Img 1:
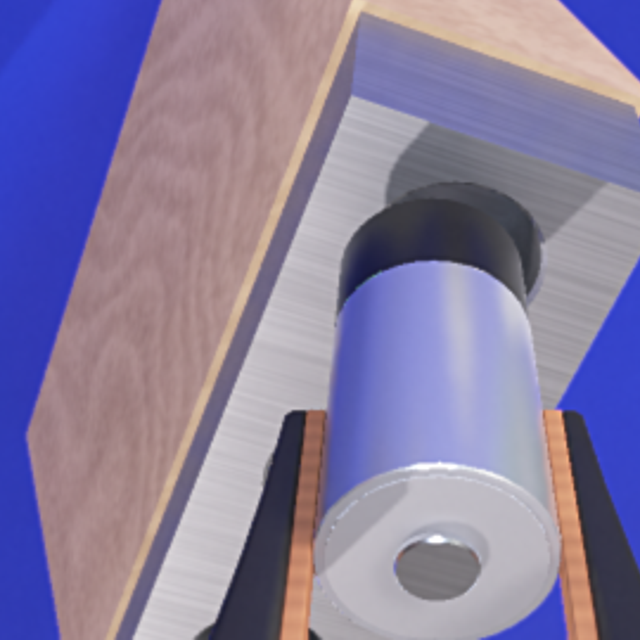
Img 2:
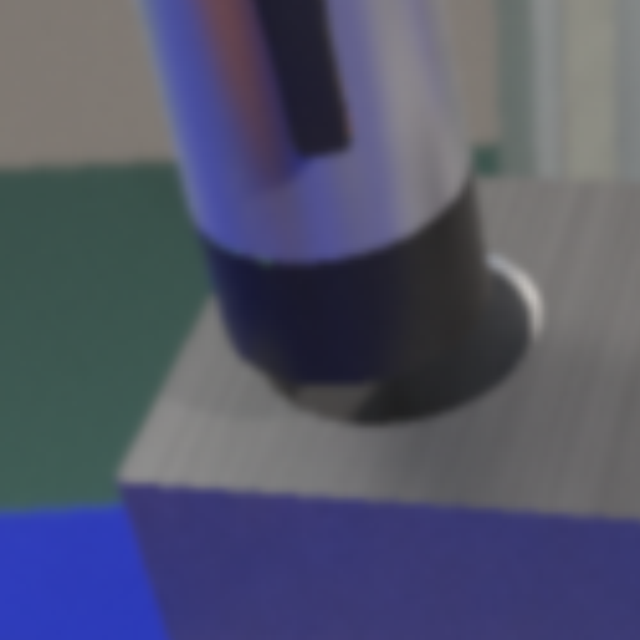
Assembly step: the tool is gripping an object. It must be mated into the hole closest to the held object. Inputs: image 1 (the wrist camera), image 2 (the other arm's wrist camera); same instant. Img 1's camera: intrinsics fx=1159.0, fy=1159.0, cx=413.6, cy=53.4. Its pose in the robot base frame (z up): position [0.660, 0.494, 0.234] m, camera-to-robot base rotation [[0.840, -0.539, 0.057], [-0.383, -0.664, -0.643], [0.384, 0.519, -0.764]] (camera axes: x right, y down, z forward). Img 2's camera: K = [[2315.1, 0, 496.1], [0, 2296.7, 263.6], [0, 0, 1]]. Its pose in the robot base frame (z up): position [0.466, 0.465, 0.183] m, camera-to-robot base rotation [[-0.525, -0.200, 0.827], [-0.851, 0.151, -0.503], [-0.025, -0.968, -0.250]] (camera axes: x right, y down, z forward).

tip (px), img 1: (430, 274)
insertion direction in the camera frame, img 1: [0.00, -0.42, 0.91]
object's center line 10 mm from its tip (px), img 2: (339, 217)
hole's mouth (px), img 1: (453, 262)
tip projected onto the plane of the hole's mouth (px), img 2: (370, 357)
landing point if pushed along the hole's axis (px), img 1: (430, 245)
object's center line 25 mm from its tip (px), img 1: (433, 395)
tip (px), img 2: (357, 300)
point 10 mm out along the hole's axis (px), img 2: (382, 250)
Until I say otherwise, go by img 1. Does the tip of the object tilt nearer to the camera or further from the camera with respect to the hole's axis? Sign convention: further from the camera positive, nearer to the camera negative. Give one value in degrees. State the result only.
0
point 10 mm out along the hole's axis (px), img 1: (455, 304)
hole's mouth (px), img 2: (398, 329)
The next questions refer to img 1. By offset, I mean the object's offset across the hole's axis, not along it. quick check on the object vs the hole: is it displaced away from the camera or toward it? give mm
toward the camera, 3 mm
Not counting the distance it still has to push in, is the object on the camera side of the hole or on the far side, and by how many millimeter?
On the camera side, 3 mm.
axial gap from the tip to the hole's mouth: 7 mm
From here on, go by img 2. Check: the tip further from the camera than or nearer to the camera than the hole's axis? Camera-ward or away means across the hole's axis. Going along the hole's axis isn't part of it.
nearer
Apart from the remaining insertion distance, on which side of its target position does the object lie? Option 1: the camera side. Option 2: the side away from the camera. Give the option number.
1
